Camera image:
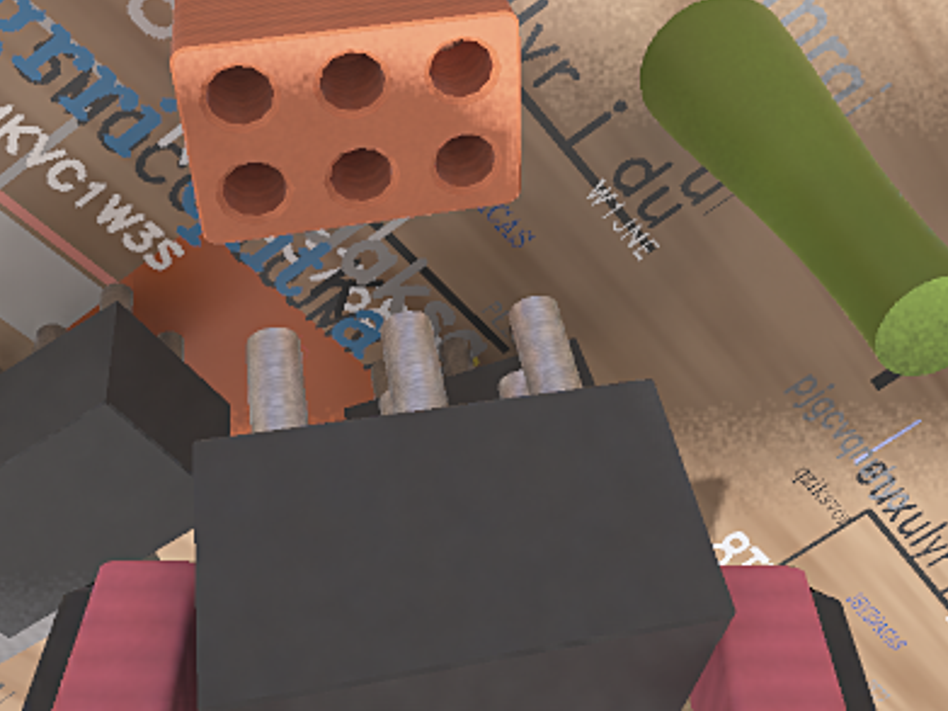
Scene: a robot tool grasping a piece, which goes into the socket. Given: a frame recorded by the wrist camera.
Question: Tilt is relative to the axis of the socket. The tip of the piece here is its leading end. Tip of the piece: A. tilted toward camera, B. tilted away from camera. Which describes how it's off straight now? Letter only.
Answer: A
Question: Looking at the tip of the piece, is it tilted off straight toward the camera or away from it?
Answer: Toward
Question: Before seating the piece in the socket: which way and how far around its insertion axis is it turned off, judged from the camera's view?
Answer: clockwise 3°
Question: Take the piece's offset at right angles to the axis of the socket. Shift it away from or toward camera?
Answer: Toward
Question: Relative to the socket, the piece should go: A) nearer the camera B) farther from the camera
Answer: A
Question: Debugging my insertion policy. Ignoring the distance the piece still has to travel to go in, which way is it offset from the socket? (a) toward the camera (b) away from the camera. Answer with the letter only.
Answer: b
